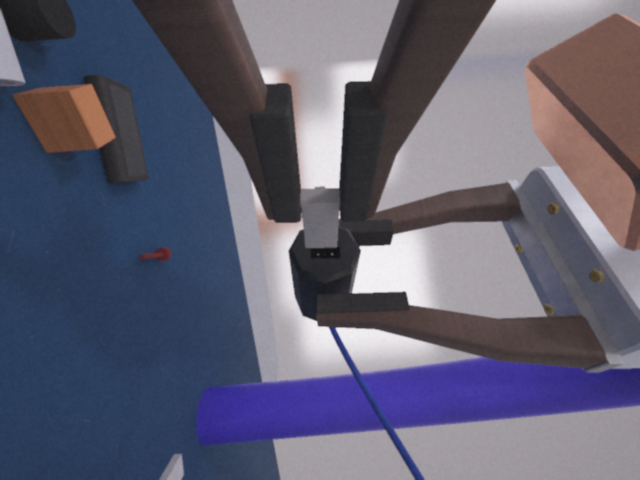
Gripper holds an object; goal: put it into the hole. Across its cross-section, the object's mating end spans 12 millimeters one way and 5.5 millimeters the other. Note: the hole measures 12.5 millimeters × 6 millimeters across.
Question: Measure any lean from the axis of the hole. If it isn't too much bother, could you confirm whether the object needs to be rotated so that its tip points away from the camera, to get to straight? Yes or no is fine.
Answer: No
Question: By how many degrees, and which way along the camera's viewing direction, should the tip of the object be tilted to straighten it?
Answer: 3.6° toward the camera
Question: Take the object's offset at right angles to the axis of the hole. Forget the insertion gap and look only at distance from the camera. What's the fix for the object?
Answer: Move it away from the camera.
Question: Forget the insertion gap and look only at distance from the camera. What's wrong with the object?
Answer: Too close to the camera.
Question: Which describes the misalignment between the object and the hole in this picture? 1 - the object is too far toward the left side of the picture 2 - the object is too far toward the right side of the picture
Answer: 1
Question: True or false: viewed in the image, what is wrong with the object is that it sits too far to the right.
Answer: False
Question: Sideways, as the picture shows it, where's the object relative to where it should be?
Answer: Too far left
